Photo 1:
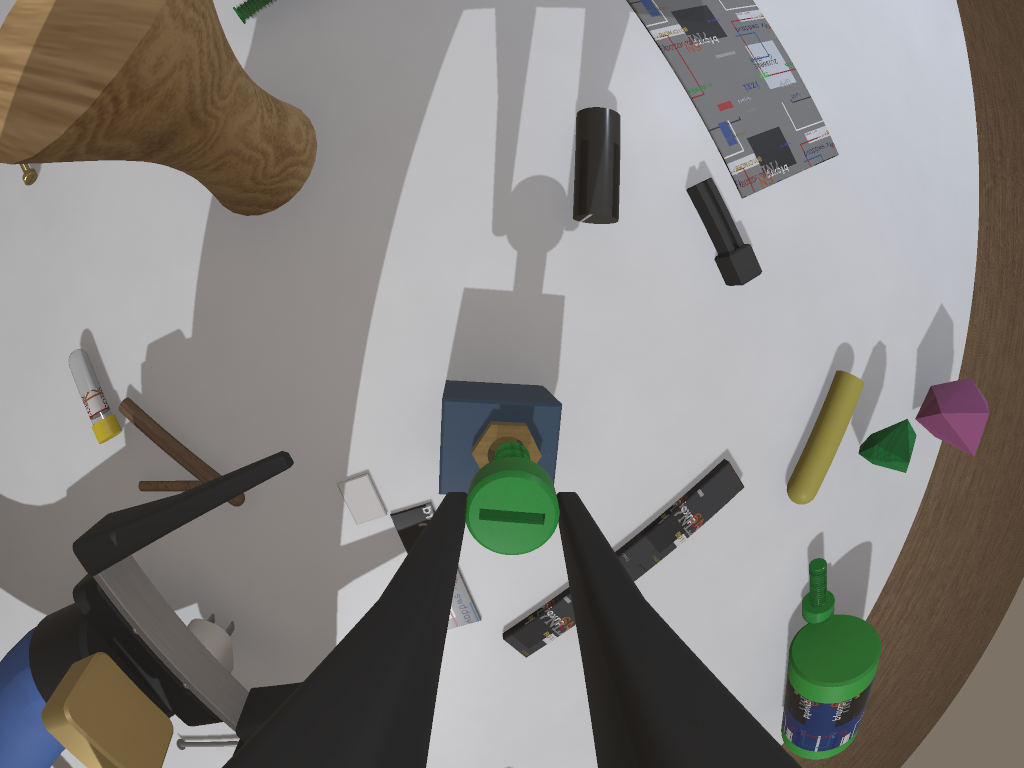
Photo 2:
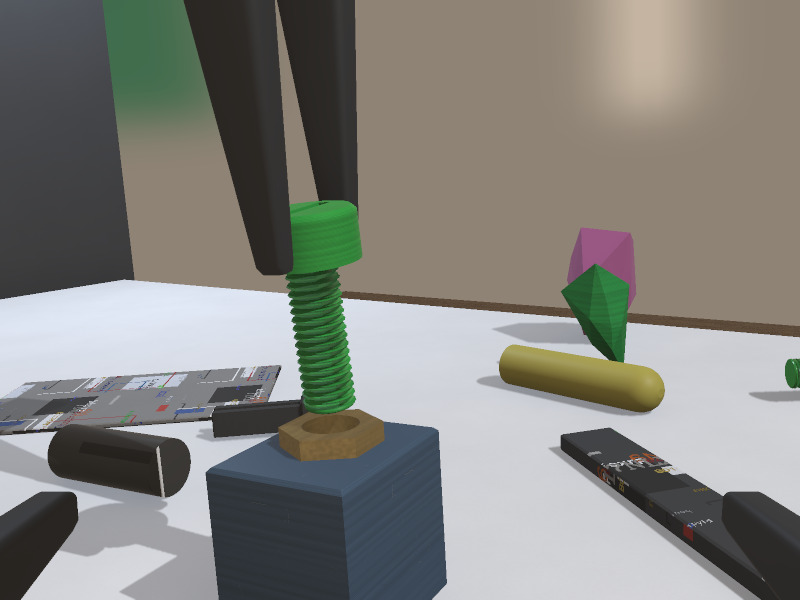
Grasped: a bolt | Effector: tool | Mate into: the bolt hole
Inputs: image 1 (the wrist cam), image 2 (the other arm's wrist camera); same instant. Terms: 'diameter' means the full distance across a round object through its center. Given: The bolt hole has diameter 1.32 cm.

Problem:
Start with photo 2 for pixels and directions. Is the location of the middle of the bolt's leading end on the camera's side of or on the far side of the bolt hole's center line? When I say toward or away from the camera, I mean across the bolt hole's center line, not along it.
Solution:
far side
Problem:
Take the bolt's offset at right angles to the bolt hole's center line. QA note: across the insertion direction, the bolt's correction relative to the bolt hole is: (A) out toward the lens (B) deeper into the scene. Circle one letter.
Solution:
A
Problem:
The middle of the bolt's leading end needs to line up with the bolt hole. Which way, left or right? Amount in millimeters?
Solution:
left, 0.3 mm
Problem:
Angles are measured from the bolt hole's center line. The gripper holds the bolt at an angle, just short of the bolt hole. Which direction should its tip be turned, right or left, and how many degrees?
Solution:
Left, 3 degrees
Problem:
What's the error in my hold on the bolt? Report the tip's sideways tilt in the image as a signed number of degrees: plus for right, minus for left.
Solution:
3°
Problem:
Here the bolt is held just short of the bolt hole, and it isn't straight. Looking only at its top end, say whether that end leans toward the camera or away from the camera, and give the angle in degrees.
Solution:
Toward the camera, 5°
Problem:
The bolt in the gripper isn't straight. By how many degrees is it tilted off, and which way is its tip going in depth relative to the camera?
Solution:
5°, tip away from the camera
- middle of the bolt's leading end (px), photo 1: [511, 457]
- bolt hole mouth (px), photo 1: [507, 455]
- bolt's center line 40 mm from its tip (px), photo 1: [511, 508]
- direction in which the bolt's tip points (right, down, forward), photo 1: [0.00, -0.16, 0.99]
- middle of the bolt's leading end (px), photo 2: [330, 404]
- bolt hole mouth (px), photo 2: [330, 424]
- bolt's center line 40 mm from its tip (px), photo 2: [306, 231]
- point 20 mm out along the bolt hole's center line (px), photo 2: [324, 337]
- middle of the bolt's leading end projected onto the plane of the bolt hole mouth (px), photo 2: [331, 422]
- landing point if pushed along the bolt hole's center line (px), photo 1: [510, 453]
